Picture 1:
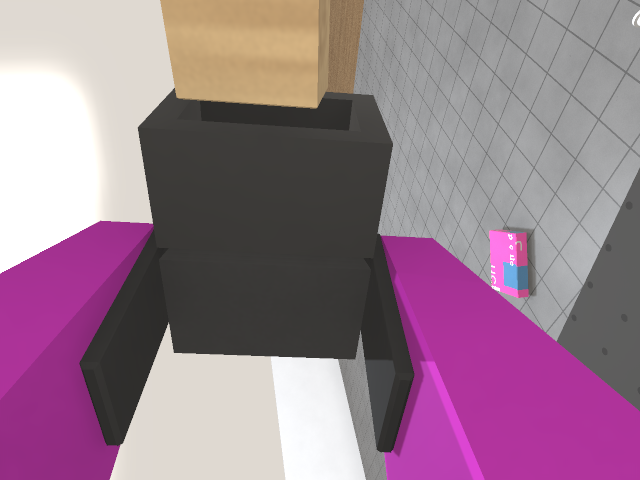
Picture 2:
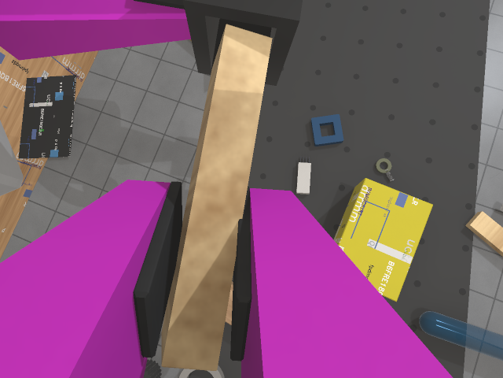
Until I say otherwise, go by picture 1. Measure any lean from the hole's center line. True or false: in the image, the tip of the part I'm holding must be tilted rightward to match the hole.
False
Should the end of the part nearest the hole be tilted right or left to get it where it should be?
left
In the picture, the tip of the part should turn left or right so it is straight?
left
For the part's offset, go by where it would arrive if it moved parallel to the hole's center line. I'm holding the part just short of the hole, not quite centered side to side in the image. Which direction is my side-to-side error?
Leftward.
